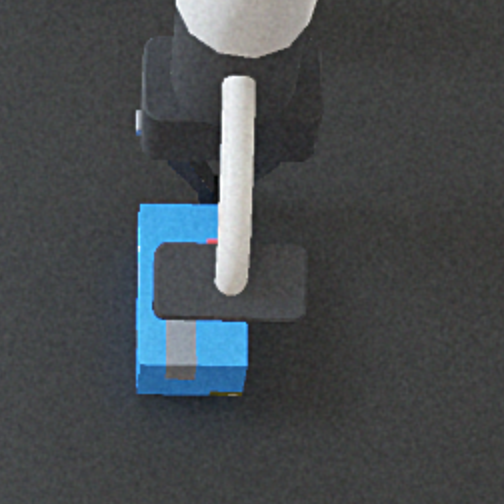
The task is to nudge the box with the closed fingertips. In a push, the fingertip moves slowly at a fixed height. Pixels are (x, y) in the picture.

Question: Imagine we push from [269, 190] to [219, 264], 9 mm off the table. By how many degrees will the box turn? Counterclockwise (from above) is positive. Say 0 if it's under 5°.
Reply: 0
